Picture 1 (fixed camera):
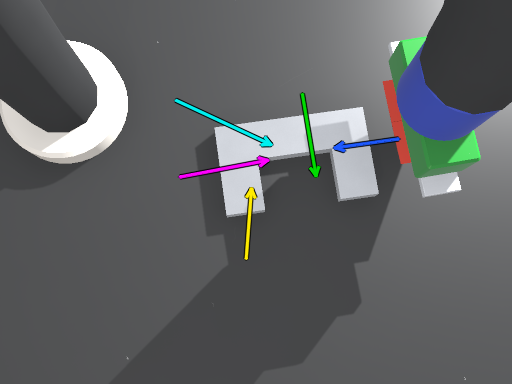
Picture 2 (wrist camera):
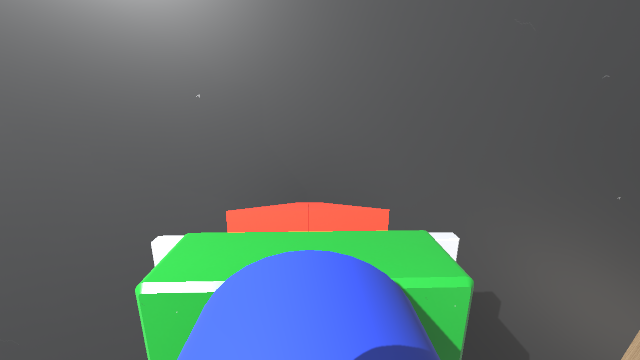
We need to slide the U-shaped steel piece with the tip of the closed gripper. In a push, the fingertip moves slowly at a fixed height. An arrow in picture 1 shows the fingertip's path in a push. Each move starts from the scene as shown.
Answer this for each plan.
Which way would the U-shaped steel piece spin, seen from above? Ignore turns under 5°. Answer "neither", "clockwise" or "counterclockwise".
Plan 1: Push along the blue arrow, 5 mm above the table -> neither
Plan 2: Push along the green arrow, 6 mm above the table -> clockwise
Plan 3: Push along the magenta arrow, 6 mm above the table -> neither
